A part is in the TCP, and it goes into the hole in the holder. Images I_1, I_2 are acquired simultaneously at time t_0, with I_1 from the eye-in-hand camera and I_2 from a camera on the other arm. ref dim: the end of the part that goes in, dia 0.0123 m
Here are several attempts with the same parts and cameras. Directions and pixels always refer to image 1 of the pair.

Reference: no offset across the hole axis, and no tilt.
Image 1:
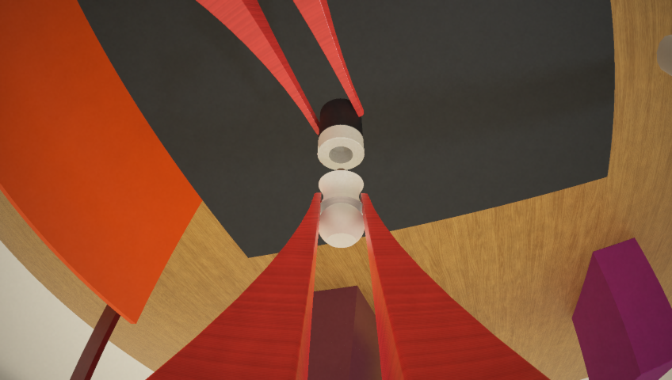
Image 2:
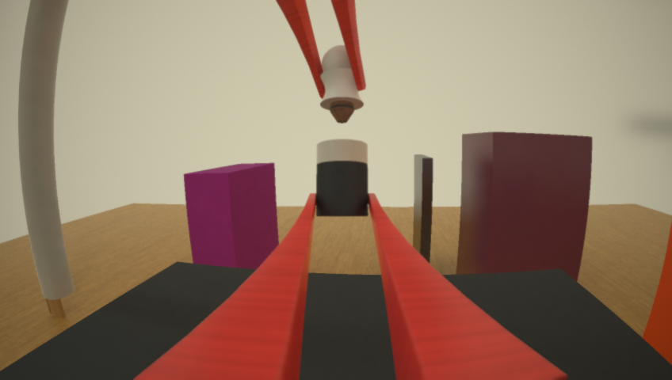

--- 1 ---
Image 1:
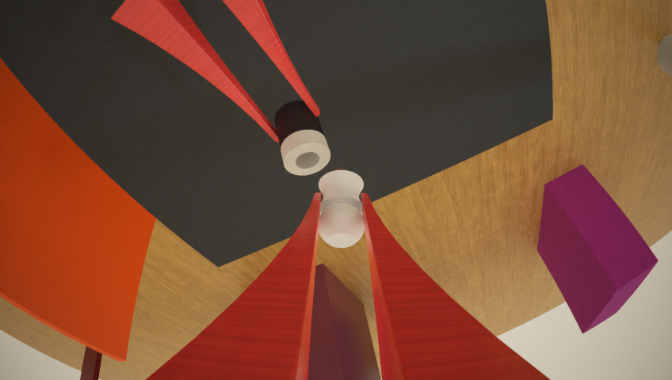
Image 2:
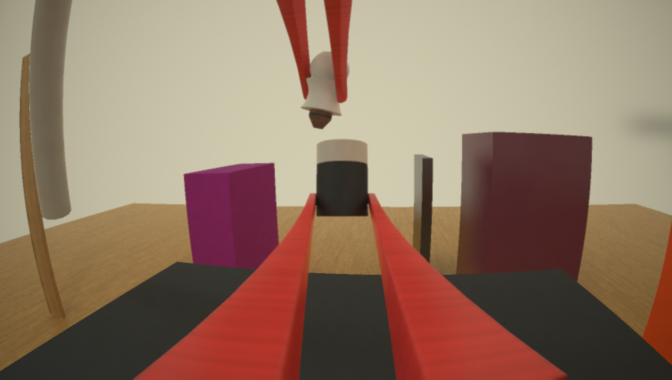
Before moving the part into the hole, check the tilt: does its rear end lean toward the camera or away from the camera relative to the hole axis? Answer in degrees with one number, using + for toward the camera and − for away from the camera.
6.8
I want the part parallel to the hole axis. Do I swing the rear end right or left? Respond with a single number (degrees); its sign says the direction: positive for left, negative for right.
-14.4
